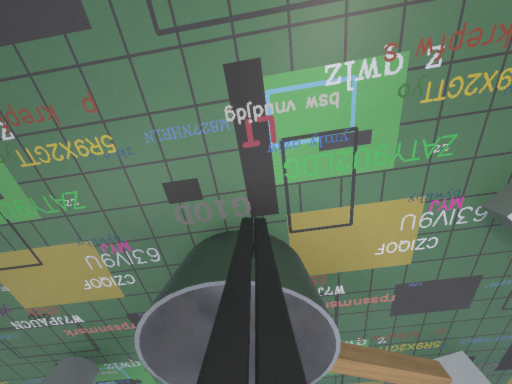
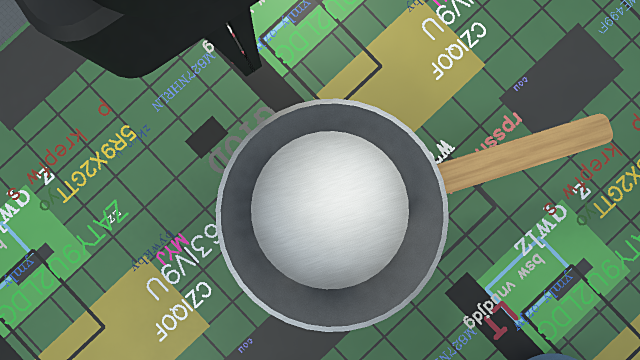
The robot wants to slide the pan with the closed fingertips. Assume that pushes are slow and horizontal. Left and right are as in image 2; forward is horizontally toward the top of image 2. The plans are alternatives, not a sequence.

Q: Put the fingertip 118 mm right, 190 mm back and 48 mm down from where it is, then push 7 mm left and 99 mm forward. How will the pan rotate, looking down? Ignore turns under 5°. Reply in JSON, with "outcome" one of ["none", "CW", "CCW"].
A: {"outcome": "CCW"}

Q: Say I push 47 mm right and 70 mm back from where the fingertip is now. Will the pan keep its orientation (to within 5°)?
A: Yes

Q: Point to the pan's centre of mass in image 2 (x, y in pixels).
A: (338, 208)

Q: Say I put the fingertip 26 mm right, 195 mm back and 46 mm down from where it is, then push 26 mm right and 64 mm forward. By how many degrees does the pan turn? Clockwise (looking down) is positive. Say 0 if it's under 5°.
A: 0

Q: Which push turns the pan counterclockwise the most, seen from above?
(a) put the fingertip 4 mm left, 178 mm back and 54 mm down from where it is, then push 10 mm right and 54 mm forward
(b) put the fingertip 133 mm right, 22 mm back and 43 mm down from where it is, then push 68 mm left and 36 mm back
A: (b)

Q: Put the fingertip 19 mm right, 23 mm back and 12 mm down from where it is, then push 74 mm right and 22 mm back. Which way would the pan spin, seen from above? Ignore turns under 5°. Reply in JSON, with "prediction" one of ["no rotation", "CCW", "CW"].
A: {"prediction": "CW"}

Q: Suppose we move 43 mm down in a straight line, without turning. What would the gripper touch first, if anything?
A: Nothing

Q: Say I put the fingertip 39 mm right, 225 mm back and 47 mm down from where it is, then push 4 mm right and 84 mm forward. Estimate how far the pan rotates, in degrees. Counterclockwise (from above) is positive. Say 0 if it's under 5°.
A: -7

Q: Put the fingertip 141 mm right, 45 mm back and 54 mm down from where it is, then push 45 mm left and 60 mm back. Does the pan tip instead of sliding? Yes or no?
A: No

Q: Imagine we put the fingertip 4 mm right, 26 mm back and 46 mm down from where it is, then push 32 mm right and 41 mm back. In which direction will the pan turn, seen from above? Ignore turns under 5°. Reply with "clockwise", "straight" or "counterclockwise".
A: straight

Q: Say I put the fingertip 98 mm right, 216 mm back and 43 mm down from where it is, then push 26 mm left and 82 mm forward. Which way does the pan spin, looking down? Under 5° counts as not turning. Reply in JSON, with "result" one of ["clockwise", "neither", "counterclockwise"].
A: {"result": "neither"}

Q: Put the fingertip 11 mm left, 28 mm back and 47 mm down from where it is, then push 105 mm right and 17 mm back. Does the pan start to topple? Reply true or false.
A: false
